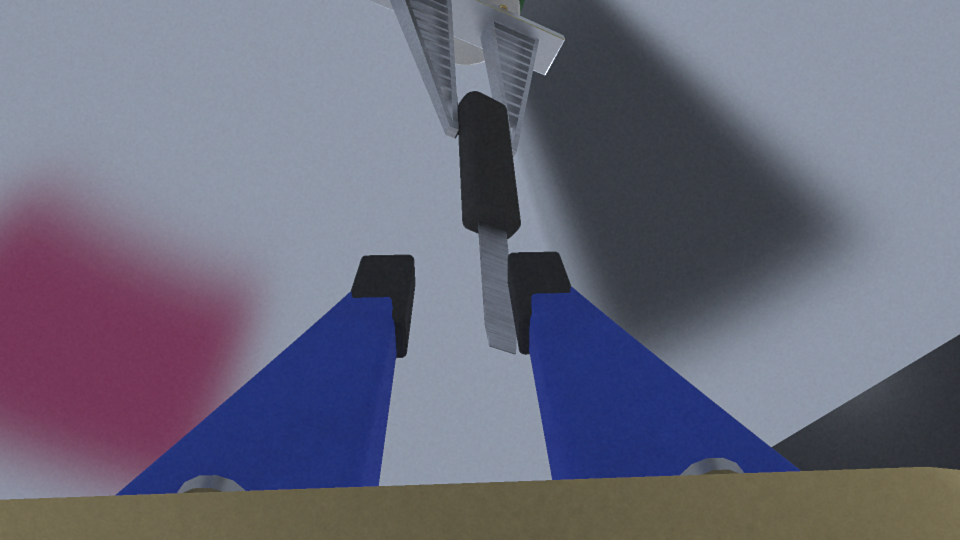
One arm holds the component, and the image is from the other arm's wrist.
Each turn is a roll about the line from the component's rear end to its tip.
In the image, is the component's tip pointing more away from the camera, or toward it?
Toward
